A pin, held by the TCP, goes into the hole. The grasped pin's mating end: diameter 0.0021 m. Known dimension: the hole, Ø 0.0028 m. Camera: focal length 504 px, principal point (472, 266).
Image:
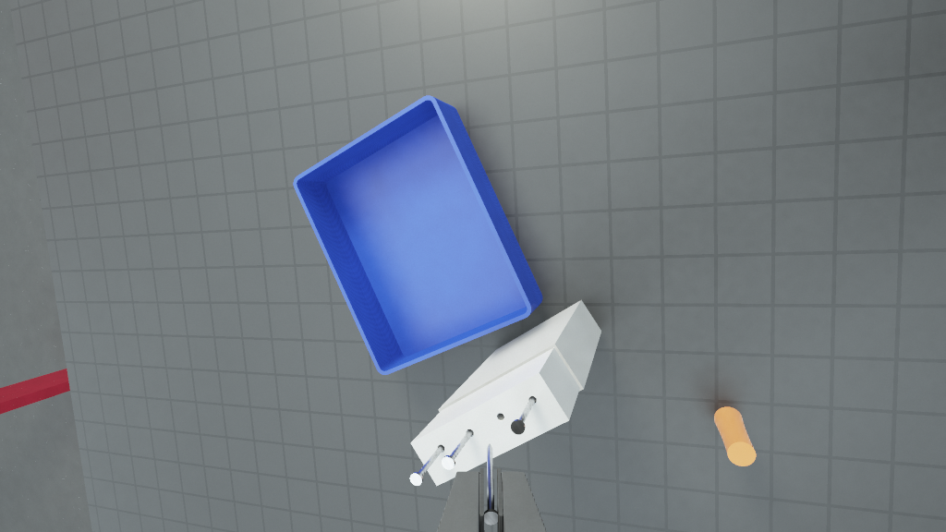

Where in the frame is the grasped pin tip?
(489, 443)

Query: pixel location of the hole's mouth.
(500, 417)

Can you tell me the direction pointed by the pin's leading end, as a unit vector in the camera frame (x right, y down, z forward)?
[0.02, -0.27, 0.96]

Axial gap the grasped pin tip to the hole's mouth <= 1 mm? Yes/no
no

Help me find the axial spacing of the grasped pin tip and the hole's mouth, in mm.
11.4

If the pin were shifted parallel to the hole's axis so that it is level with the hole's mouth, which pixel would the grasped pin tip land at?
(498, 429)

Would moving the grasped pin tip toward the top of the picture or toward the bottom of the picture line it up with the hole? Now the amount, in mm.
5.3 mm up

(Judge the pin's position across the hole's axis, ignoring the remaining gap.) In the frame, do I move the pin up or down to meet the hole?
up

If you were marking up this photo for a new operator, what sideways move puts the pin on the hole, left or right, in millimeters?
Right, 0.9 mm

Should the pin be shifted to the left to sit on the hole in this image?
No

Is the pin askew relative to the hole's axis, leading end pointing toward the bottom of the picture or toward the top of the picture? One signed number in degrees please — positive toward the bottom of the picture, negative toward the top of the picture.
-8

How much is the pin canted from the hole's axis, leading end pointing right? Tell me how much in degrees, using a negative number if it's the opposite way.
-17
